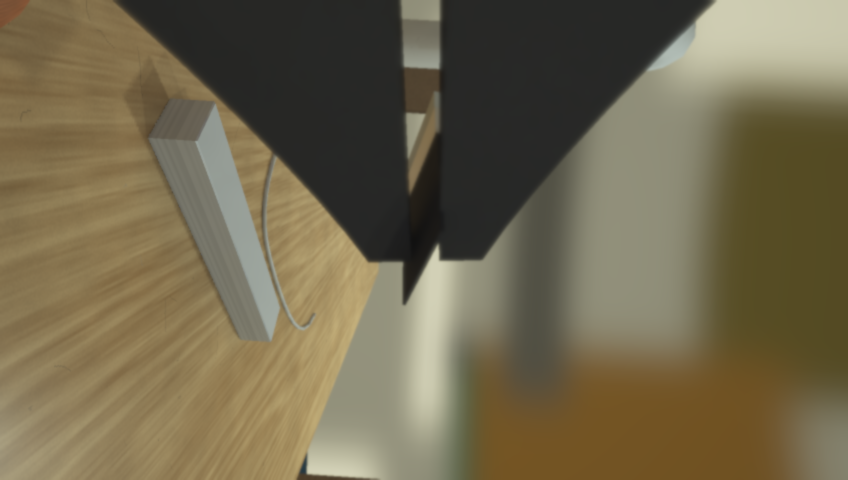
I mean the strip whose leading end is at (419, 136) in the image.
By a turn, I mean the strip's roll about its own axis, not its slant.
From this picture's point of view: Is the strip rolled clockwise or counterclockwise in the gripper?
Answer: clockwise

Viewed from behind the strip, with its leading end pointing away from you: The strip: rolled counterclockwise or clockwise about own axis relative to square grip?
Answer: clockwise
